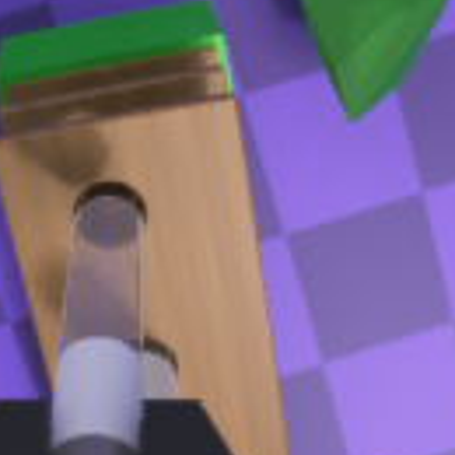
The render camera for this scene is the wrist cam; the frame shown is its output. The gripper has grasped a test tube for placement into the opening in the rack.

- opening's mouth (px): (109, 215)
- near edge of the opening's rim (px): (109, 181)
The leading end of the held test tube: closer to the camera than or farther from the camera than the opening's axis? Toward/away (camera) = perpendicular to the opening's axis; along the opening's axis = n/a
closer
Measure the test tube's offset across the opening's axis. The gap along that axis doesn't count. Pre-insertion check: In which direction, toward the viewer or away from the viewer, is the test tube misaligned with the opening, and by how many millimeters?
Toward the viewer, 3.8 mm
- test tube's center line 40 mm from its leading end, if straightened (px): (111, 382)
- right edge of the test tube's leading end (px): (140, 223)
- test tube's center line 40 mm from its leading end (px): (96, 432)
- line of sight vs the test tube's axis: 33°
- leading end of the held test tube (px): (108, 223)
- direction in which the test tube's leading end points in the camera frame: [0.00, -0.62, 0.78]
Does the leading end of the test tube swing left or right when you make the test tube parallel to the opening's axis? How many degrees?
left, 2°
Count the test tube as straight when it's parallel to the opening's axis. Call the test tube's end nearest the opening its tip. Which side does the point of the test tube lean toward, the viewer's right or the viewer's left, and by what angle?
The viewer's right, 2°
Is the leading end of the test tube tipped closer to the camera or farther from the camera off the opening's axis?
closer
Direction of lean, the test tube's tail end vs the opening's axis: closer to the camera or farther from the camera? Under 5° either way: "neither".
farther
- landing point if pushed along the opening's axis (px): (107, 190)
